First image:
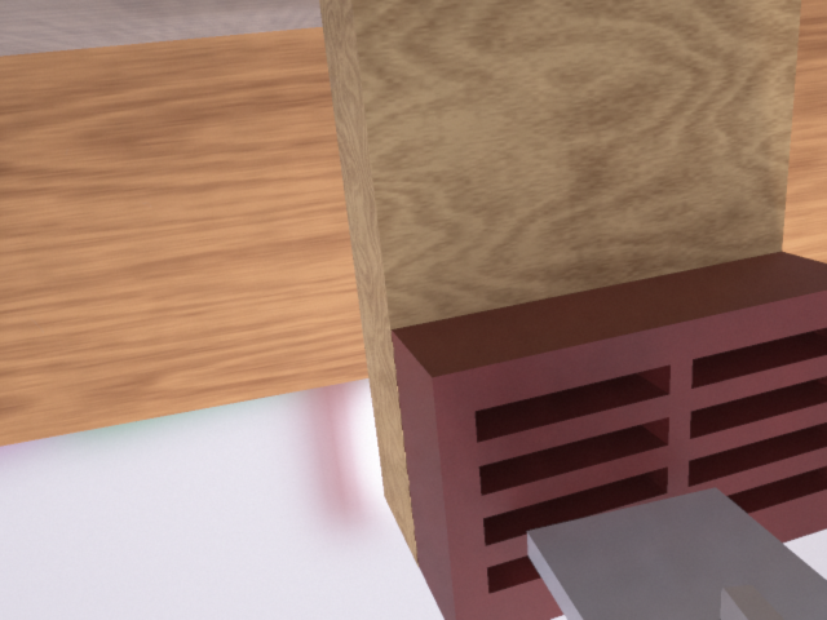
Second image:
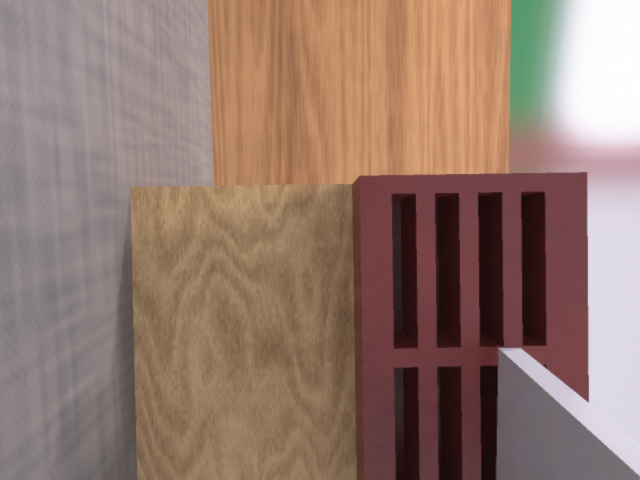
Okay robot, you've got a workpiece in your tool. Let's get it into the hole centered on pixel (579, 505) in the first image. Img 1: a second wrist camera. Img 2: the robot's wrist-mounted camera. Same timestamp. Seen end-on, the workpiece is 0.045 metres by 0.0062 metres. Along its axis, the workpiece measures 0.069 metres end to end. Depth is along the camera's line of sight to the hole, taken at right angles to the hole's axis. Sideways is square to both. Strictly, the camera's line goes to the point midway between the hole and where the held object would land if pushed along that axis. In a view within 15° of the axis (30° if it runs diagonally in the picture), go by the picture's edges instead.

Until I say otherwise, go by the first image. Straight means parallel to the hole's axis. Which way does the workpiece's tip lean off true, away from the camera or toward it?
Away
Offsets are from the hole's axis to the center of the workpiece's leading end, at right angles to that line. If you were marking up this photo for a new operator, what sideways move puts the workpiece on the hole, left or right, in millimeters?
Left, 4.7 mm
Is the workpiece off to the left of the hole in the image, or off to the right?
It's off to the right.
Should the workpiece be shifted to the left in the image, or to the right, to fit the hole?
It should be shifted to the left.
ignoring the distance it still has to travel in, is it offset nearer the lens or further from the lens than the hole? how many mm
further from the lens, 6.4 mm
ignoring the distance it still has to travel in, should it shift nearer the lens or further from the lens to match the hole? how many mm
nearer the lens, 6.4 mm
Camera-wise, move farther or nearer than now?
Nearer
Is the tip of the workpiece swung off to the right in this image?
Yes.
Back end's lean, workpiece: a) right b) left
b
